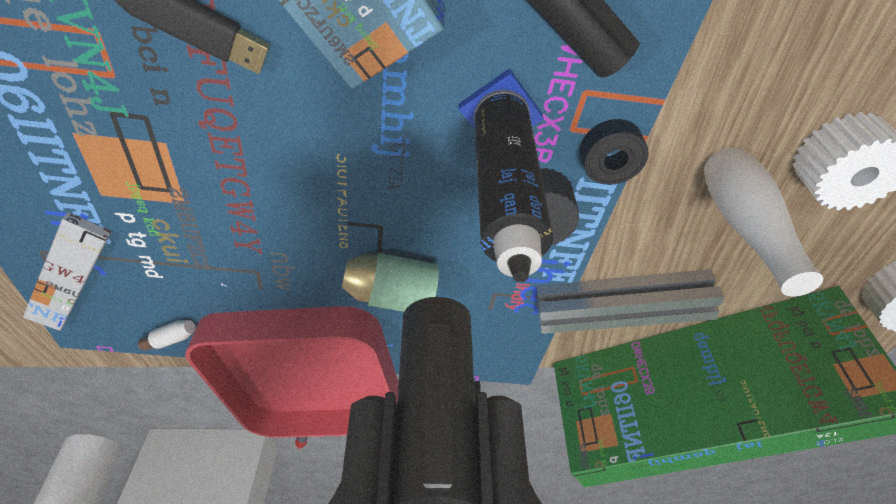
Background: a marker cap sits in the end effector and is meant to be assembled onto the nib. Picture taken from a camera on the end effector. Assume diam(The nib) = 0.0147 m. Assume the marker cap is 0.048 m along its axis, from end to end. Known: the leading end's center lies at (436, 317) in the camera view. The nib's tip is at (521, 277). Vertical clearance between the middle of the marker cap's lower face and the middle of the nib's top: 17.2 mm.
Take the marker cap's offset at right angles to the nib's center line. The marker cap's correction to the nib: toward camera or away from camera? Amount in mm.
Away from camera, 4.6 mm.
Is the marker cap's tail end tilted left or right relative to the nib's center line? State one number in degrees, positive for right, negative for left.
1
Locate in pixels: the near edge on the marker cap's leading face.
(433, 296)
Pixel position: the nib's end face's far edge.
(520, 282)
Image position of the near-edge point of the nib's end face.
(521, 272)
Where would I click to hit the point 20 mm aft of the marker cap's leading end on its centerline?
(436, 385)
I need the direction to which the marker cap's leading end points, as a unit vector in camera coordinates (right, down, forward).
[0.00, -0.71, 0.70]
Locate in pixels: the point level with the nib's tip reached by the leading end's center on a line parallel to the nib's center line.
(438, 269)
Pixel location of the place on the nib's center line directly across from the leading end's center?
(526, 325)
